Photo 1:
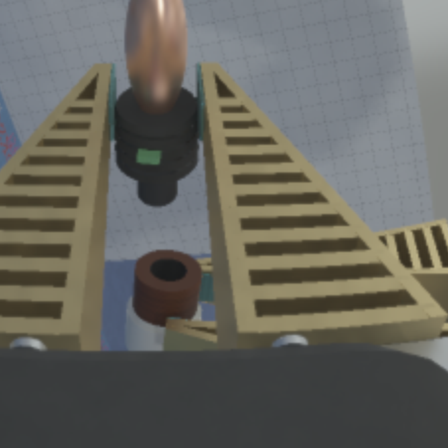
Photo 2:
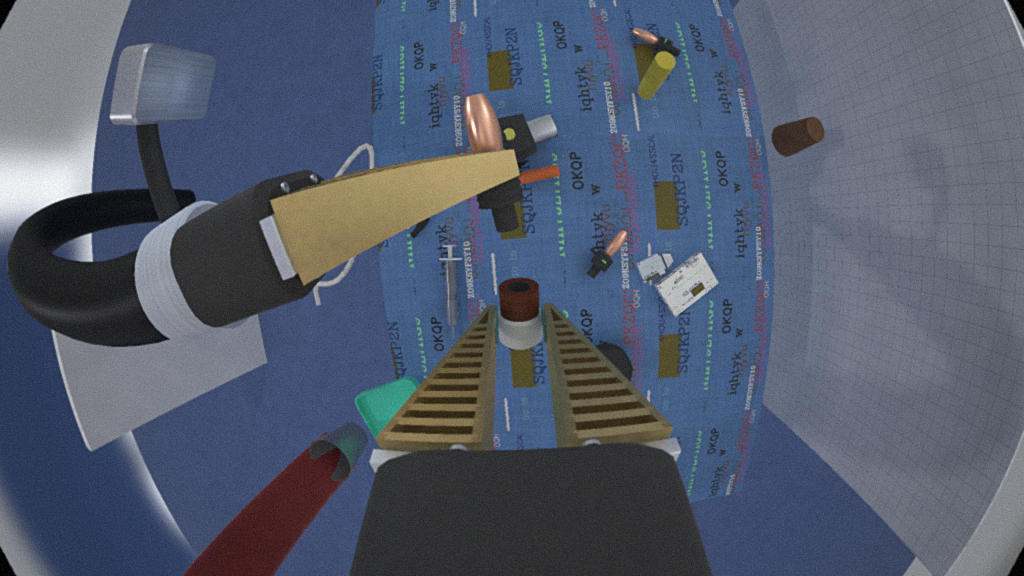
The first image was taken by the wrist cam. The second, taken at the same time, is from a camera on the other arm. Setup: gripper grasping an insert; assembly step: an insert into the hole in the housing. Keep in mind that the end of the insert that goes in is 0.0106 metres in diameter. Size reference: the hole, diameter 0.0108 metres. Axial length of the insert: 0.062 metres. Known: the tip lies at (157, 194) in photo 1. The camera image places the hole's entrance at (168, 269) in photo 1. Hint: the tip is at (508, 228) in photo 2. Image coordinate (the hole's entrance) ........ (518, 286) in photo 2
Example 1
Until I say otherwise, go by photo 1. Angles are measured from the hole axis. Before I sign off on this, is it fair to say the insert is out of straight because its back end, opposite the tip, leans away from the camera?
No
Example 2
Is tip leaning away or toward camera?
away
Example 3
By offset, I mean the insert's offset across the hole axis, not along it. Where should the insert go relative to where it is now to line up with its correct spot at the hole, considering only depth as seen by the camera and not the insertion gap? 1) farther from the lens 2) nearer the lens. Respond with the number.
1
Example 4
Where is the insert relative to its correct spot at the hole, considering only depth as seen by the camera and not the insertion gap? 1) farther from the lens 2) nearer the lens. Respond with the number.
2
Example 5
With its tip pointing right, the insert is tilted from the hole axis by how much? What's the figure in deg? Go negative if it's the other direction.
+4
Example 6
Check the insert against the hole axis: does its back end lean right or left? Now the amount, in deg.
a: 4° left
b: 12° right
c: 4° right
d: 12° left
a
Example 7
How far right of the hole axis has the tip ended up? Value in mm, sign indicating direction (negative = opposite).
-5.1
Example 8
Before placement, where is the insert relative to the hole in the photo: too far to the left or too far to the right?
It's too far to the left.
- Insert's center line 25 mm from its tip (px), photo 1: (156, 117)
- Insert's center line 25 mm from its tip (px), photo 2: (494, 176)
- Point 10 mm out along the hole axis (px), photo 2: (518, 267)
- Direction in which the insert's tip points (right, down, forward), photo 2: [0.23, 0.88, 0.42]
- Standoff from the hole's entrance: 27.8 mm
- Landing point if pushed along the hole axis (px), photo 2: (510, 282)
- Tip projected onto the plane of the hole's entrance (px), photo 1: (150, 275)
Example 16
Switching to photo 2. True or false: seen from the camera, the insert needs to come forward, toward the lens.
True
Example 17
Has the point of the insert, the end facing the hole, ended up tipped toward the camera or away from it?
Toward the camera
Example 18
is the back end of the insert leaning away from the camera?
yes
